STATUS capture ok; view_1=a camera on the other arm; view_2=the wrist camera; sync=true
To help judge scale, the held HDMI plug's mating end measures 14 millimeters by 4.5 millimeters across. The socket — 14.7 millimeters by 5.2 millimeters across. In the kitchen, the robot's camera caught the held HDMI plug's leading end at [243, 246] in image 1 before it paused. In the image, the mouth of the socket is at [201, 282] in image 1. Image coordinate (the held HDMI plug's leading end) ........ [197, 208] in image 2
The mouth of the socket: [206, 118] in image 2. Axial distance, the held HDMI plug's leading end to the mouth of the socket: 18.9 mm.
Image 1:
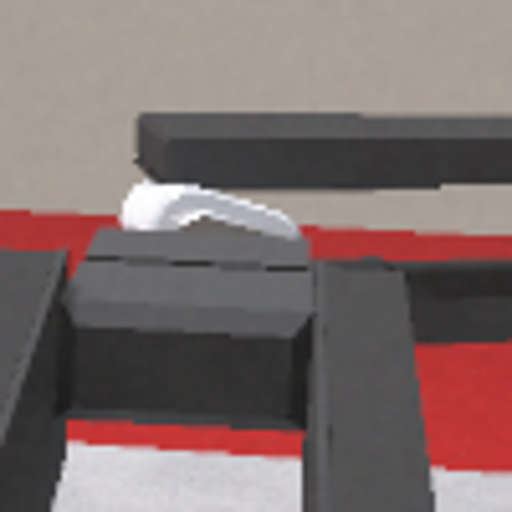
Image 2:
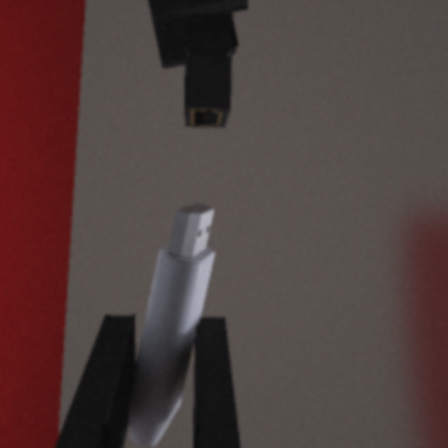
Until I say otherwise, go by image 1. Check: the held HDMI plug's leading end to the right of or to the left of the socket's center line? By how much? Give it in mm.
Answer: 3.3 mm right
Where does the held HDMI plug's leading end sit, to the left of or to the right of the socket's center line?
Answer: Right
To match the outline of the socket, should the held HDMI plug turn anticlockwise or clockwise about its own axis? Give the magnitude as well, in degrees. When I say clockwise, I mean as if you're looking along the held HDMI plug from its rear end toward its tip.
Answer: 15.2° clockwise
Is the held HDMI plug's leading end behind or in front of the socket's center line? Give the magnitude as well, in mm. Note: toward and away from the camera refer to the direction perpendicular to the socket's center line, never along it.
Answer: 0.9 mm behind
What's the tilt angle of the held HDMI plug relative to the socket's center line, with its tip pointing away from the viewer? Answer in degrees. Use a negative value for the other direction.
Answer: -12.0
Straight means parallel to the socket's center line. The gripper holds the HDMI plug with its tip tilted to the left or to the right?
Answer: The tip is tilted to the right.
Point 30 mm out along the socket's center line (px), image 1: [218, 208]
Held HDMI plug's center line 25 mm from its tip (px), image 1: [207, 233]
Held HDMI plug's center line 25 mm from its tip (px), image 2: [172, 323]
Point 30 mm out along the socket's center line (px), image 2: [202, 262]
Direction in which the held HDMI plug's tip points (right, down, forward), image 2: [0.21, -0.96, -0.17]
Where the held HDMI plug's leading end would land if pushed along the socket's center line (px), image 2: [200, 114]
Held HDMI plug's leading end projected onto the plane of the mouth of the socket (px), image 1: [236, 298]
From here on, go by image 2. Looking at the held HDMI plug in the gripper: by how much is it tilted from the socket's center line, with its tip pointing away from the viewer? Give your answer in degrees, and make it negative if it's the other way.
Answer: -11.0
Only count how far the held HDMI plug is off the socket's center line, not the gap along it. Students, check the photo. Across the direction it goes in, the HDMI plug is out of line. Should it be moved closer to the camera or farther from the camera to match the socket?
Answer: Farther
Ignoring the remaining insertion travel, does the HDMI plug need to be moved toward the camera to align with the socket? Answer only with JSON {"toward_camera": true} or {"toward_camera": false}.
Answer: {"toward_camera": false}
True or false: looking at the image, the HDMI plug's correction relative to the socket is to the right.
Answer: True
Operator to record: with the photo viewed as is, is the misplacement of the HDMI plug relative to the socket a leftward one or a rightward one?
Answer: Leftward
